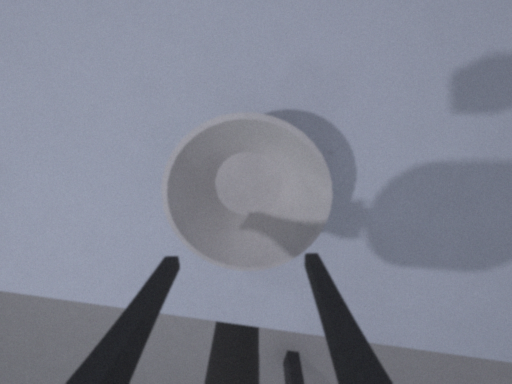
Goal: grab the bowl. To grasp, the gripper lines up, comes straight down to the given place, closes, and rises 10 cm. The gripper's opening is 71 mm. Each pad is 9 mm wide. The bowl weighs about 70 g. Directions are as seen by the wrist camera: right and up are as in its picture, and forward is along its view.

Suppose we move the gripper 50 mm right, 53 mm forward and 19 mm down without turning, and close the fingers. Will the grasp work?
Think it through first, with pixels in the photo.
Open fingertips: [264, 264] and [352, 262]
Their height above the table: 18 mm
Way in: clear.
Between the pads: nothing. They close 6 mm to the side of it.
Answer: No
